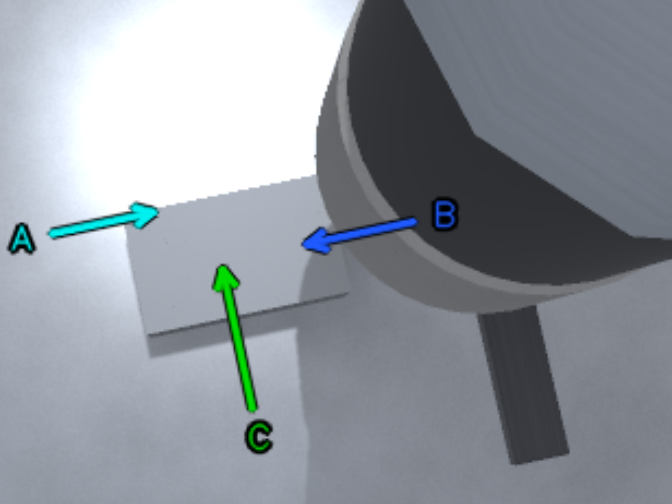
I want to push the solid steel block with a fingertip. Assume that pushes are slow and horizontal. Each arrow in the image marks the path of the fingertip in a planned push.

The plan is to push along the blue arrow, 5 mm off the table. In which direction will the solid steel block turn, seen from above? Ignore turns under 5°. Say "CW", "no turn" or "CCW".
no turn
